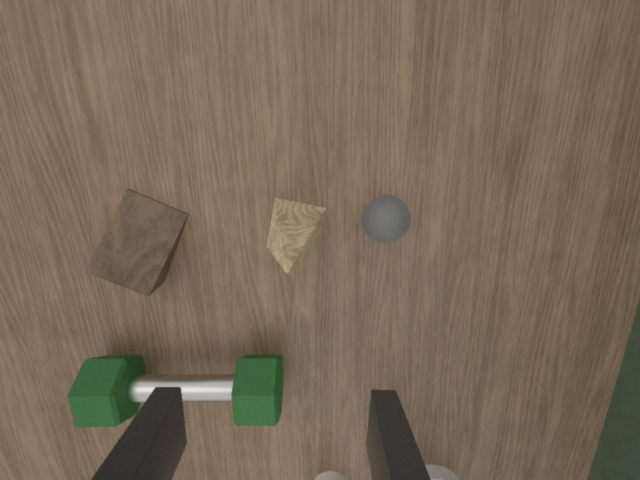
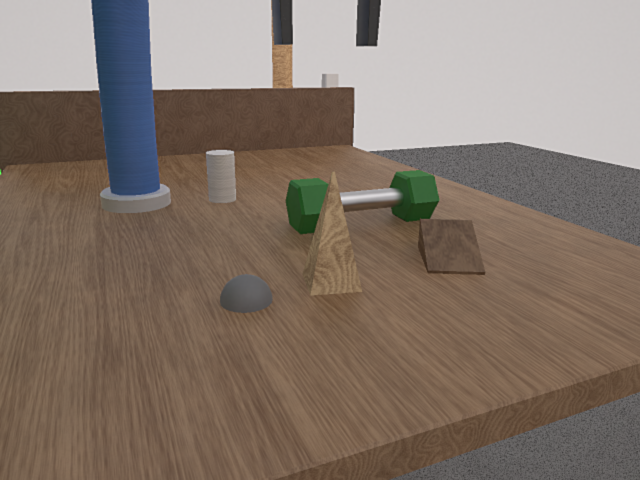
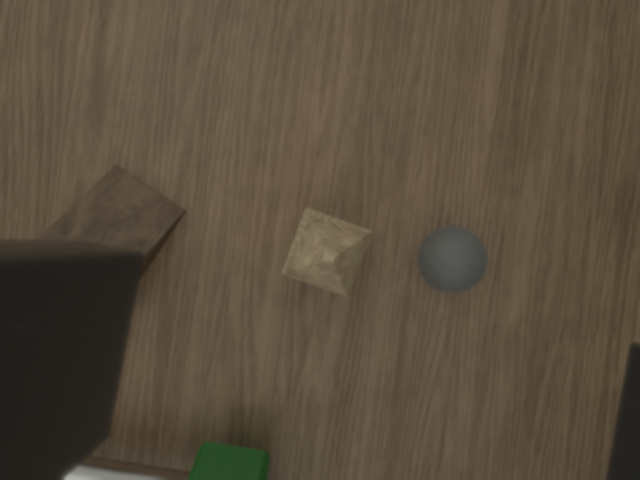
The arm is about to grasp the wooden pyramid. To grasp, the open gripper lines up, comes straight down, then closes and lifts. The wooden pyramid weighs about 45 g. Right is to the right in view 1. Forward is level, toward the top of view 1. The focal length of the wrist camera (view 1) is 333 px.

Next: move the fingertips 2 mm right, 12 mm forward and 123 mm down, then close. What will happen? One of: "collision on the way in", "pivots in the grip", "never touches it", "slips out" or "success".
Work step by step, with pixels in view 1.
Open fingertips: (253, 256) and (344, 258)
Their height above the table: 78 mm
Way in: clear.
The fingers overlap it by 24 mm from their tips.
Width at the pads: 14 mm
Once gripped, the pads press on it about 10° from head-on.
Weight: about 45 g
Center of mass: (294, 236), 0 mm horizontally from the middle of where it's gripped
The pads can hold that.
Answer: success

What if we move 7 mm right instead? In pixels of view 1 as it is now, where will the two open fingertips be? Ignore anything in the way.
(204, 416) and (387, 418)

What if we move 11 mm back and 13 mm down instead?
(200, 412) and (361, 414)

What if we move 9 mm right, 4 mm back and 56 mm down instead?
(244, 331) and (367, 334)
